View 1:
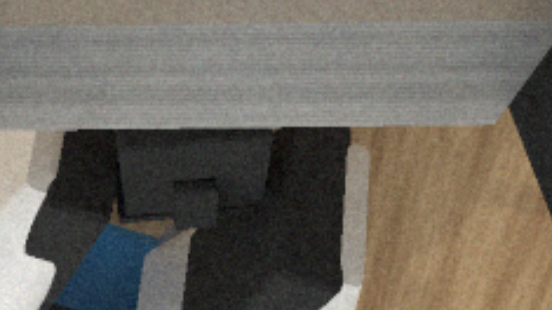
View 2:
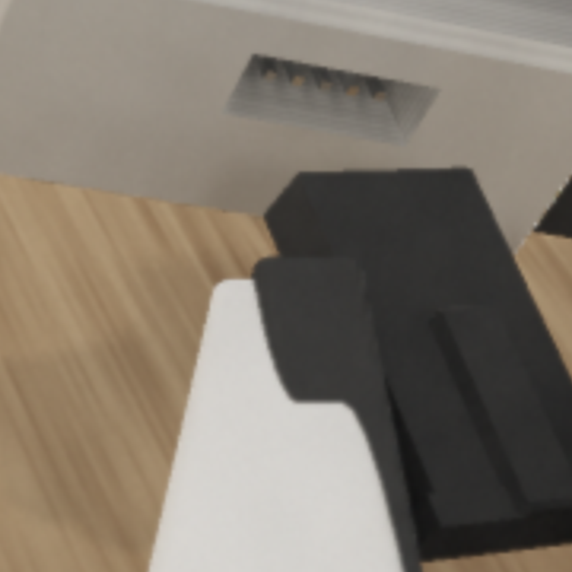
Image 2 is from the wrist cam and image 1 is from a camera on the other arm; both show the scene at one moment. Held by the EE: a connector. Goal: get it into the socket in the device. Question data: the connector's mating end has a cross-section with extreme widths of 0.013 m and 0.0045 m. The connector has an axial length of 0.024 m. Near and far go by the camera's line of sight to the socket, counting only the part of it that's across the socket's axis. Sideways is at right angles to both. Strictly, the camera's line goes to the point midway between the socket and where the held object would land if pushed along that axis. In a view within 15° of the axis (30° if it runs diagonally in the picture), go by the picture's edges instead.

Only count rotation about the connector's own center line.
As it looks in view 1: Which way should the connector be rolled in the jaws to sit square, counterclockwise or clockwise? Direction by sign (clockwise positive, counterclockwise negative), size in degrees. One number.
19

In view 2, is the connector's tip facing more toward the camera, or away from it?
away

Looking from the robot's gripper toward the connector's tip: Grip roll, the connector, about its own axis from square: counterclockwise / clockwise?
clockwise
